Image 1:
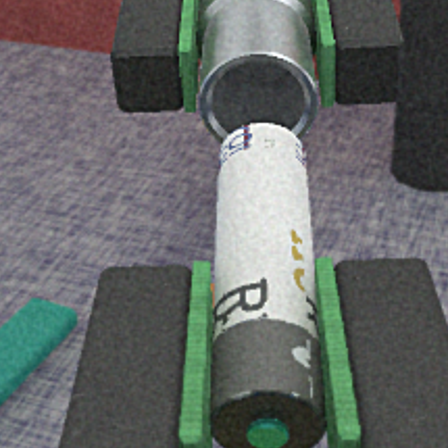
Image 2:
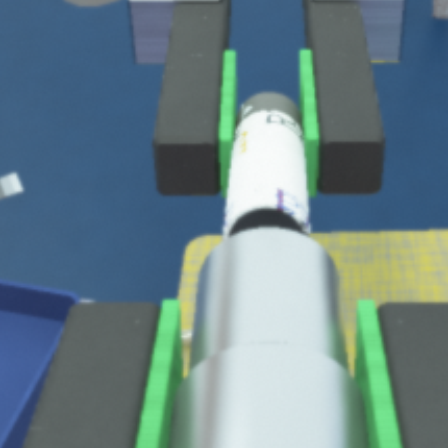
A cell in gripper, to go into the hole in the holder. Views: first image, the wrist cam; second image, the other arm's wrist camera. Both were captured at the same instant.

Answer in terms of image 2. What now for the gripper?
Tilt the cell's tail end 7° nearer to the camera, pivoting on its tip. Shift the cell 0.002 m nearer to the camera. Then push it straight in.
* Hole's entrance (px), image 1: (258, 105)
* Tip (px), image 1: (261, 155)
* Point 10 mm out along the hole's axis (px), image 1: (259, 136)
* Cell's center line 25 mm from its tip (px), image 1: (264, 270)
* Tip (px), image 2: (266, 242)
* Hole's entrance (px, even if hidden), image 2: (268, 283)
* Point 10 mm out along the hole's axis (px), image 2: (268, 243)
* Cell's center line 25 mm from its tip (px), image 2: (268, 174)
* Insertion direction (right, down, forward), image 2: [0.00, 0.48, -0.88]
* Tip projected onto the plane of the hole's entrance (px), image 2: (266, 294)
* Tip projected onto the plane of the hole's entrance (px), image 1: (260, 115)
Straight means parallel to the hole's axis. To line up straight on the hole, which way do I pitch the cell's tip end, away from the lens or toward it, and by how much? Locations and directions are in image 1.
Away from the lens, 7°
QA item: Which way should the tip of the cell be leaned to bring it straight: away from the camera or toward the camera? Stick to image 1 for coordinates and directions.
The tip should be leaned 7° away from the camera.
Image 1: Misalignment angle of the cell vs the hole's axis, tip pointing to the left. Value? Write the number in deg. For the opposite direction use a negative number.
0
